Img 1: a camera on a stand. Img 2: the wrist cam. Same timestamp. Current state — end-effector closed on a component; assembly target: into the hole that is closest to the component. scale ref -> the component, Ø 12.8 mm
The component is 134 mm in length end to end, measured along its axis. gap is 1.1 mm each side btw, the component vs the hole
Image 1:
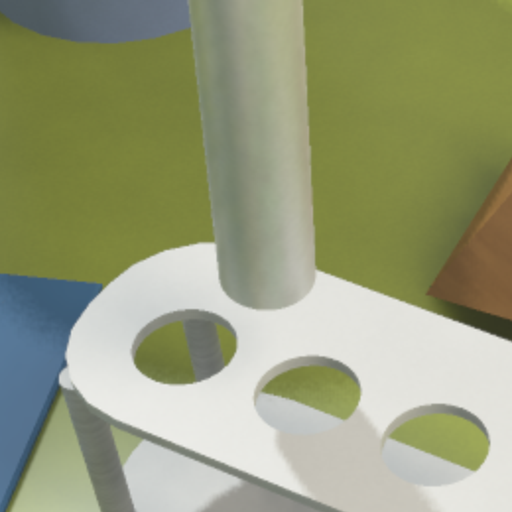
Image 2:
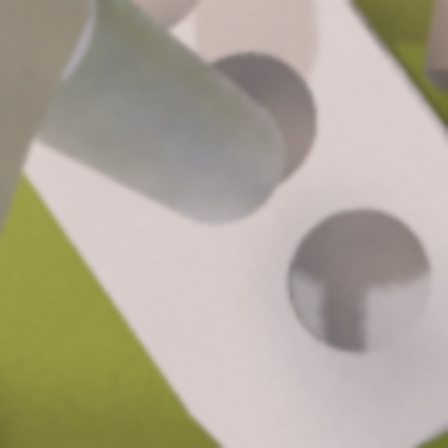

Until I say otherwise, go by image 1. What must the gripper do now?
Swing the component's tail end 4° left and 4° away from the camera, pivoting on its leading end. Shift the component 3 mm right and 5 mm towards the camera. Then push it straight in.
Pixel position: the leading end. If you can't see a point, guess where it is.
[268, 281]
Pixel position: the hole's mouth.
[307, 394]
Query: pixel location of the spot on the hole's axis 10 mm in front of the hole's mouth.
[299, 345]
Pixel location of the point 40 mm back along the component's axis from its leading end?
[249, 49]
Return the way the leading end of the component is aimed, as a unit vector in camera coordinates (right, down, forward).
[-0.11, 0.60, 0.79]
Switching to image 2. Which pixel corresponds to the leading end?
[222, 161]
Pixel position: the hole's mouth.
[247, 122]
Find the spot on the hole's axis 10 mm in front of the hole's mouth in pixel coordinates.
[227, 112]
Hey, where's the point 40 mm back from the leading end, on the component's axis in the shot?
[91, 75]
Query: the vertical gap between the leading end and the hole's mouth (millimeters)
18 mm
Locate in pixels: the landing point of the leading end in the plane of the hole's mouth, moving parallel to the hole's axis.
[257, 175]
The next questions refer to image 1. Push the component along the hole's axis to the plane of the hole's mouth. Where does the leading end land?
[284, 371]
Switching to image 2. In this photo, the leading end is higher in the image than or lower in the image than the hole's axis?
lower
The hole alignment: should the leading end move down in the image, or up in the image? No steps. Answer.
up
